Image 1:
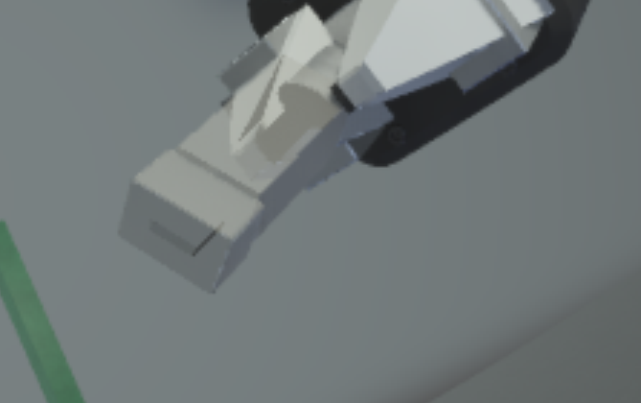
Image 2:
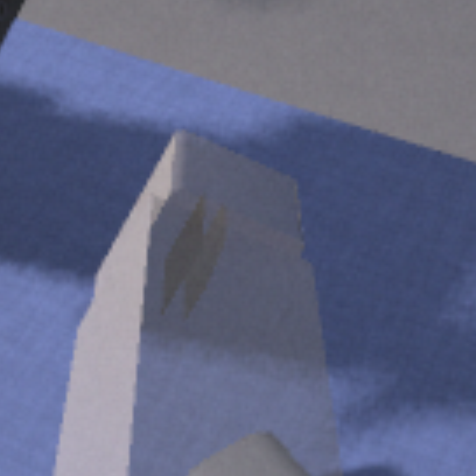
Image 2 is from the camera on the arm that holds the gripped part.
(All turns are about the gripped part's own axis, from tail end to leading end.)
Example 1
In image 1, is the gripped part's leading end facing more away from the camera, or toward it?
toward

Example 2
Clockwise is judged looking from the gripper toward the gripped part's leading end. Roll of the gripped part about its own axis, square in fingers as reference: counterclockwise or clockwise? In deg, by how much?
clockwise, 29°

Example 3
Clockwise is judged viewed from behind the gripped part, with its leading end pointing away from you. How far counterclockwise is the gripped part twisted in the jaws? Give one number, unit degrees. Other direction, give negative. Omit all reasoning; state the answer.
-29

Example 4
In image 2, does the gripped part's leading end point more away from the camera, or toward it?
away

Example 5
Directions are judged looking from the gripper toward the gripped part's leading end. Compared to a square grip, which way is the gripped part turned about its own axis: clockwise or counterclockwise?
clockwise

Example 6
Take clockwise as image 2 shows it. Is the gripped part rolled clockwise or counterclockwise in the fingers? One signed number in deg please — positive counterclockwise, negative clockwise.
-29
